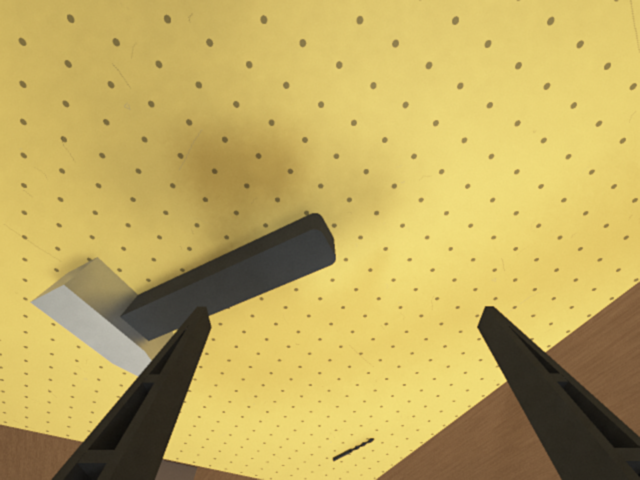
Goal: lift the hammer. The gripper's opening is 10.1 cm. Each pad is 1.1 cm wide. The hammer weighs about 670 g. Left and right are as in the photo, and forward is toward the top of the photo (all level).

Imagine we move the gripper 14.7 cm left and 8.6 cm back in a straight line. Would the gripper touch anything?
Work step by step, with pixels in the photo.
Path of the gripper's tip: [345, 317] to [55, 439]
Height above the table: 8.4 cm to 8.4 cm
Nothing is in the way.
Answer: No.
